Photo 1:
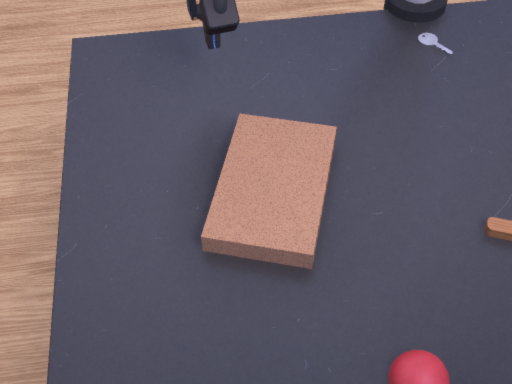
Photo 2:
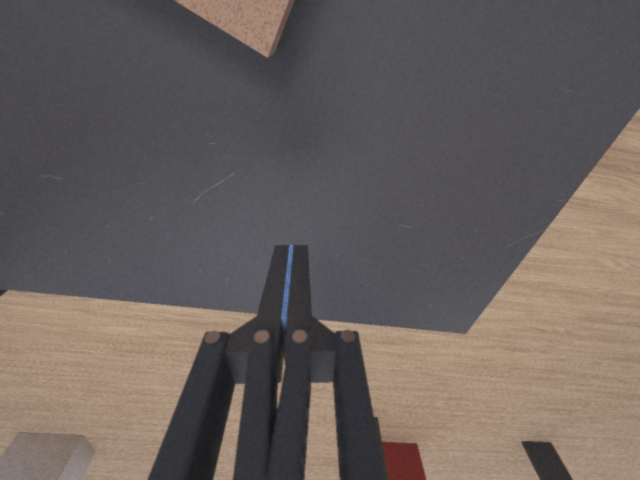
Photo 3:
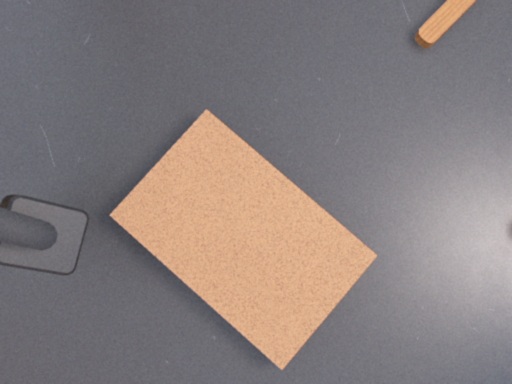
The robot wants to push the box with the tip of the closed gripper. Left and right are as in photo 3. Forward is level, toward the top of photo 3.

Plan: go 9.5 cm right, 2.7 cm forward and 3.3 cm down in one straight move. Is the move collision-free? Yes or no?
Yes
